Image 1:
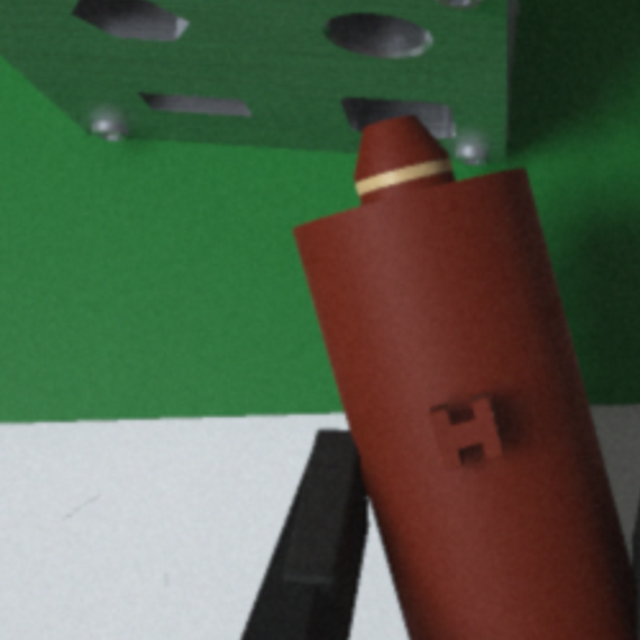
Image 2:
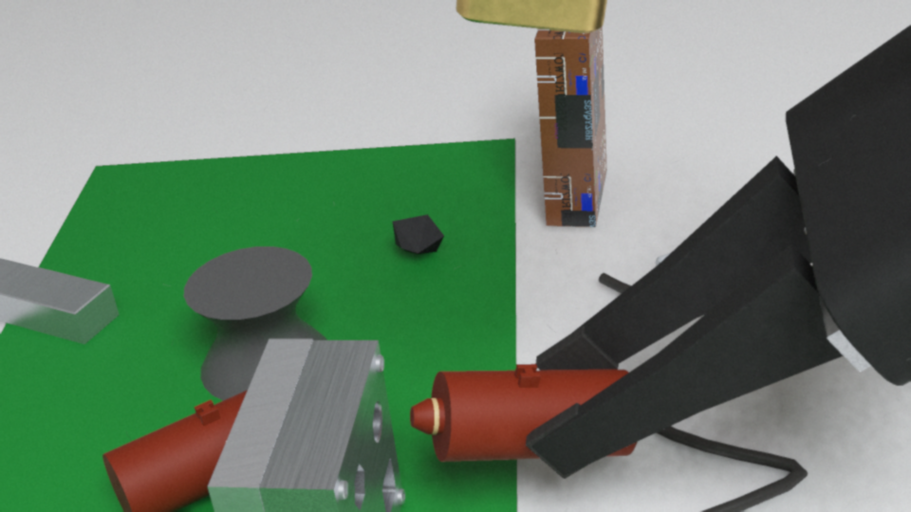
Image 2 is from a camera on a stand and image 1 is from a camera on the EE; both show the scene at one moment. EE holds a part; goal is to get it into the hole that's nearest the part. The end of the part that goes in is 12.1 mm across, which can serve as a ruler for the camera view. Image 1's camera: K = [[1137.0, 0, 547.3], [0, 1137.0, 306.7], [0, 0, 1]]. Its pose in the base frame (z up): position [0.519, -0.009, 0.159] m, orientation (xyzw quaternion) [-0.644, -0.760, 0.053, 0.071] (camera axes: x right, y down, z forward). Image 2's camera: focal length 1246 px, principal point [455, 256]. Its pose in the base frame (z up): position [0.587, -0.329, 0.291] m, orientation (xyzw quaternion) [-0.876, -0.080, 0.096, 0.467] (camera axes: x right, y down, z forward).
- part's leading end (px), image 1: [389, 122]
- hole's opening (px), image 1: [377, 36]
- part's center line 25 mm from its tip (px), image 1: [442, 316]
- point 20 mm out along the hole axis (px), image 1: [364, 189]
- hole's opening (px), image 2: [377, 421]
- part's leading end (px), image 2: [412, 416]
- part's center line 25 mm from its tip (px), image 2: [484, 415]
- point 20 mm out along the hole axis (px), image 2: [437, 422]
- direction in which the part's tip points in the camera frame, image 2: [-0.97, -0.01, -0.25]
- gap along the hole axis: 11.2 mm
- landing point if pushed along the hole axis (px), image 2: [378, 416]
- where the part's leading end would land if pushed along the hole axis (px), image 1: [396, 37]

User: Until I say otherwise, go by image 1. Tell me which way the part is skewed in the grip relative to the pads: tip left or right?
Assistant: left

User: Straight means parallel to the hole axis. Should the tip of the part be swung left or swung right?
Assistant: It should be swung right.

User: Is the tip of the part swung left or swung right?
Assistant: It's swung left.

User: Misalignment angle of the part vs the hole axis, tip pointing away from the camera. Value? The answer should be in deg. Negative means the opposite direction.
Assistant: -12

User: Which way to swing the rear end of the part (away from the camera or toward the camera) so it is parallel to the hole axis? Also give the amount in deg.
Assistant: 12 degrees toward

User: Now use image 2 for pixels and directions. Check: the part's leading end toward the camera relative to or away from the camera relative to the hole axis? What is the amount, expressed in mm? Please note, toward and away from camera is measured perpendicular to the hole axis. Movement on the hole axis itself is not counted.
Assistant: 1.7 mm away
